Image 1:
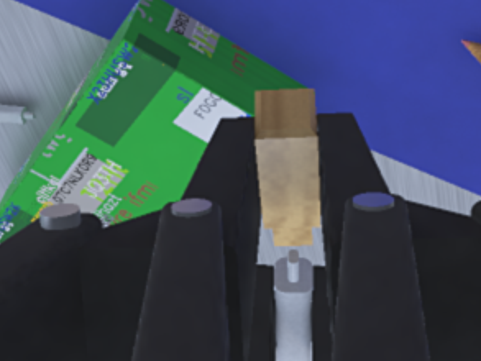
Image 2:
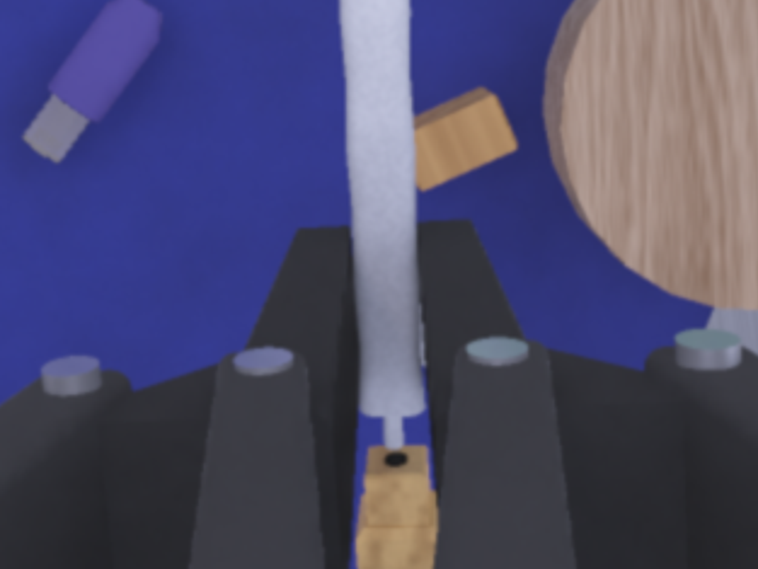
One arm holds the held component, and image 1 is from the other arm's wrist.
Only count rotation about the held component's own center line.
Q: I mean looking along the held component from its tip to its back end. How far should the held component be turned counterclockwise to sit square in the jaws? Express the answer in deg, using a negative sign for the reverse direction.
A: 0
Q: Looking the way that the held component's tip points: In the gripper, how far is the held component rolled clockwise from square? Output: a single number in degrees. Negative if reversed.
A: 0
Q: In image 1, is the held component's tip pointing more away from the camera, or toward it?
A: Toward
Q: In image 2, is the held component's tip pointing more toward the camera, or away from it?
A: Away
